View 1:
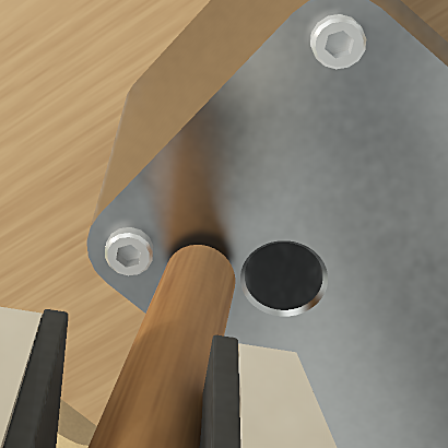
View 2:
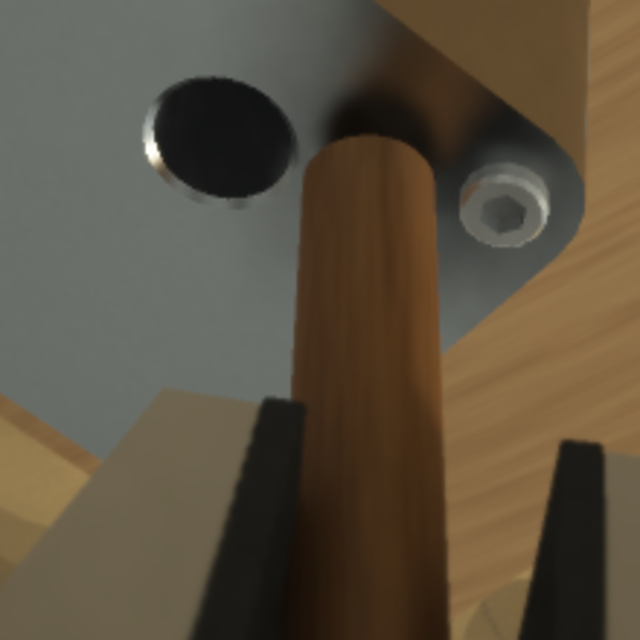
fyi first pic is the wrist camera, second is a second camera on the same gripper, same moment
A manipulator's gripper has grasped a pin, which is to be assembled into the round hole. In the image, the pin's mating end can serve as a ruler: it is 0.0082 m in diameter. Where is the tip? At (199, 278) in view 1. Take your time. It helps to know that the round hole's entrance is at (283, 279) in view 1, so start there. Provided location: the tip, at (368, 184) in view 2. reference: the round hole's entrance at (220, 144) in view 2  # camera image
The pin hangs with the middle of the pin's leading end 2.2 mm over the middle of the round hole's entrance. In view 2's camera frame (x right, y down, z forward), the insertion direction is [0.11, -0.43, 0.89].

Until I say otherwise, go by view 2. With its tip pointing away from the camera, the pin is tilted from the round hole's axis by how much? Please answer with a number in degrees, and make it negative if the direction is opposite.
-6
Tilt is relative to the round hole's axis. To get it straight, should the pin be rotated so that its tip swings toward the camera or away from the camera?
Away from the camera
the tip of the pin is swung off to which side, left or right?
left
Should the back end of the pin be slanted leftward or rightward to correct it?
It should be slanted leftward.
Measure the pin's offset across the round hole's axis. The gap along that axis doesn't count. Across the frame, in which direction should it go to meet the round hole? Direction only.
left
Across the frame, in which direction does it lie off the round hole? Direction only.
right
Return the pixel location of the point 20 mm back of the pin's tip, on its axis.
(365, 442)
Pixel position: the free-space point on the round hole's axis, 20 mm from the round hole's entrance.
(141, 347)
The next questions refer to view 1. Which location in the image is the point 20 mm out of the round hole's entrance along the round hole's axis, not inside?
(300, 396)
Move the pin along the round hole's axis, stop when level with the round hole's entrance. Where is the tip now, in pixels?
(200, 268)
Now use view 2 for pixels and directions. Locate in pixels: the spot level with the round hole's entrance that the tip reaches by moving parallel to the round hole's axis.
(373, 164)
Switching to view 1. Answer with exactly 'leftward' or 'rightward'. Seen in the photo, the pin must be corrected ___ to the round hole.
rightward
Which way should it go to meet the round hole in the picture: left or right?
Right
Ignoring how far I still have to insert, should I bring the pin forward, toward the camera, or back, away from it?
I should bring it back.
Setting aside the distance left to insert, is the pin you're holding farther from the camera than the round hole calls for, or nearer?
Nearer
